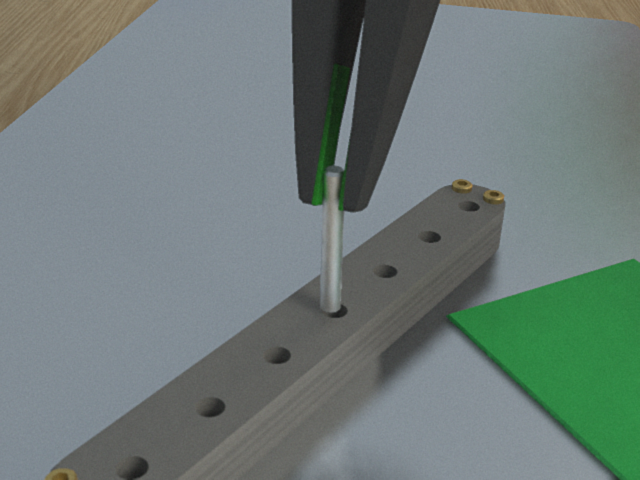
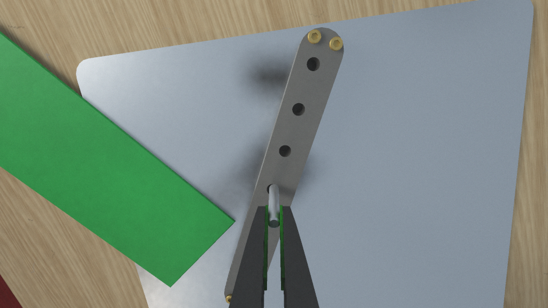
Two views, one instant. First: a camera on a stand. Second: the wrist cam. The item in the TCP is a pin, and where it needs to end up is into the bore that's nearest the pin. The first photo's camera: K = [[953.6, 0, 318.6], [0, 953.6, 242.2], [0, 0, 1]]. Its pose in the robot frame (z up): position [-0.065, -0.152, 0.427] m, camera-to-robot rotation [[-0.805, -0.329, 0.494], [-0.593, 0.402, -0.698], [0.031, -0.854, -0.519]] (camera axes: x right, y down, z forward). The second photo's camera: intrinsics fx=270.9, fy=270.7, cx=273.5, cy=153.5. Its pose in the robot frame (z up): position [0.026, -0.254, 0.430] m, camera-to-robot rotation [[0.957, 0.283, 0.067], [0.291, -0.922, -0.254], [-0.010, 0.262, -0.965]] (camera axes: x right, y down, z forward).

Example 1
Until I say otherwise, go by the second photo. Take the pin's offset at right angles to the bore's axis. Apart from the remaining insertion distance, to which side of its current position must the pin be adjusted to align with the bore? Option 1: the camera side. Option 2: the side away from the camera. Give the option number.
2

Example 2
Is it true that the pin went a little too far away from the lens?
No
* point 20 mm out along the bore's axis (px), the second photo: (271, 206)
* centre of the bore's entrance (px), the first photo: (334, 310)
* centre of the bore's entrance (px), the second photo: (272, 189)
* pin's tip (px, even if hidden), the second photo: (274, 188)
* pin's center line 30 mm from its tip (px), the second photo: (274, 214)
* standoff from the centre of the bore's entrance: 0.0013 m
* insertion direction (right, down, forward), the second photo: [0.01, -0.26, 0.96]
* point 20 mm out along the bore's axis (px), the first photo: (338, 240)
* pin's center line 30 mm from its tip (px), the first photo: (333, 199)
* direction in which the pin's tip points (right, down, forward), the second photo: [0.00, -0.26, 0.96]
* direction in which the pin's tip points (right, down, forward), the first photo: [-0.02, 0.86, 0.52]
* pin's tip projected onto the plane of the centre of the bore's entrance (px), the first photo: (329, 312)
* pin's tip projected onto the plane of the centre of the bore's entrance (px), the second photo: (274, 187)
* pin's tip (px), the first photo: (330, 308)

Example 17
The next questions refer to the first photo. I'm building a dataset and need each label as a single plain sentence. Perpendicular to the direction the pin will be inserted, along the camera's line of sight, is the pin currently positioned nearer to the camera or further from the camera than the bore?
It is positioned nearer to the camera.

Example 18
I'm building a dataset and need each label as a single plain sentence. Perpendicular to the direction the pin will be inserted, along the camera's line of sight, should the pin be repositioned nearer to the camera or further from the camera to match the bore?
It should be repositioned further from the camera.
